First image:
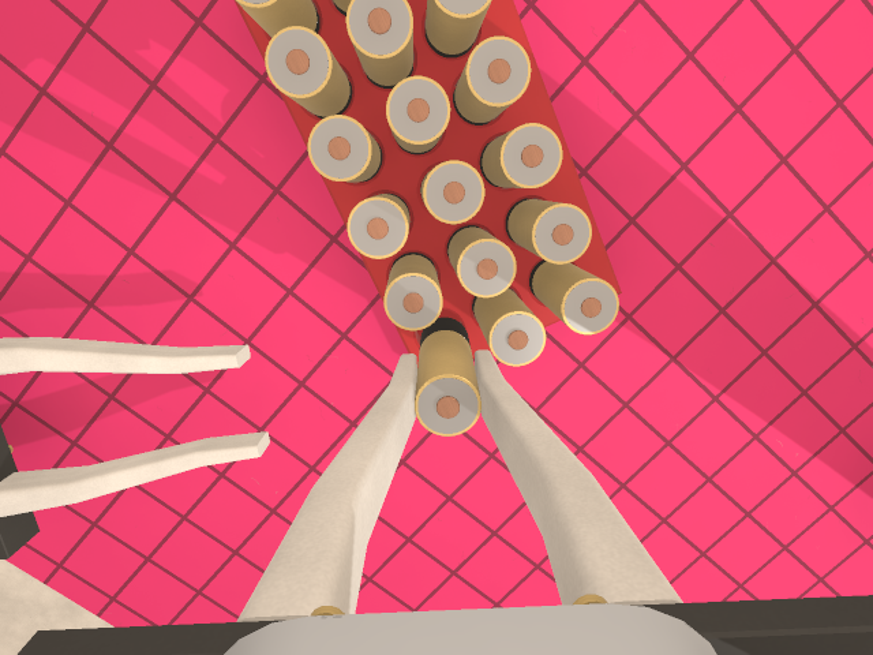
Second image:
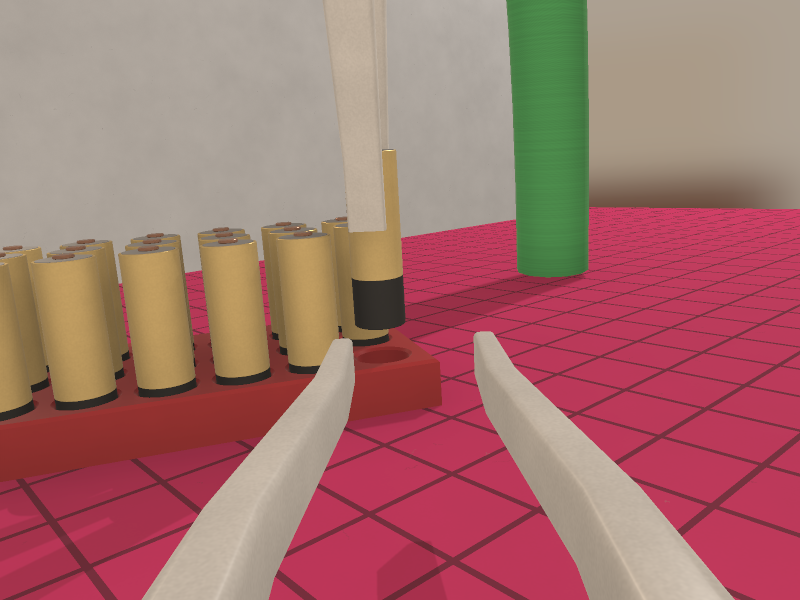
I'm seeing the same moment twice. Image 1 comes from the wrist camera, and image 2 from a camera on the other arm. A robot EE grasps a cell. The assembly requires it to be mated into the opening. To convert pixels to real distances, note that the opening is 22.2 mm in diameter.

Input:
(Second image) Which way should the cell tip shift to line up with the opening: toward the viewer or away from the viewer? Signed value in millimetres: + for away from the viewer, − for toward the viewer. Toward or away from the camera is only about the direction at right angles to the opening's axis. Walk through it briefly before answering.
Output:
The second image: leading end at (380, 323), opening at (382, 354)
The first image: leading end at (444, 340), opening at (439, 332)
Let g be the gap along the axis, d the offset away from the second image's camera, and s the offset to the right in the second image
s ≈ 0.0 mm
In the second image it looks 13.0 mm out along the axis: 0.96 g + 0.28 d = 13.0
In the first image it looks 1.6 mm across the axis (right is positive): 1.0 d + 0.01 s = 1.6
Solving: g = 13.1 mm, d = 1.6 mm
Final answer: -1.6
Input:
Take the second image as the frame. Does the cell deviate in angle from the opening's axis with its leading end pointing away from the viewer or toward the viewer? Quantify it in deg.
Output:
Away, 2°
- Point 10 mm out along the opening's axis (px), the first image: (440, 339)
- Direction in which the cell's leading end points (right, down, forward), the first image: [0.00, -0.27, 0.96]
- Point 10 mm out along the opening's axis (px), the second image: (381, 331)
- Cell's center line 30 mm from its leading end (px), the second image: (375, 251)
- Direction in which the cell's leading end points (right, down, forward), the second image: [0.06, 0.97, 0.24]
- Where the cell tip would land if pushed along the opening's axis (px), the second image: (382, 353)
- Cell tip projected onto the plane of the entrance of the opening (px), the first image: (443, 332)
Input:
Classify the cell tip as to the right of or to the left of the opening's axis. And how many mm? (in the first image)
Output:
Right, 1.6 mm
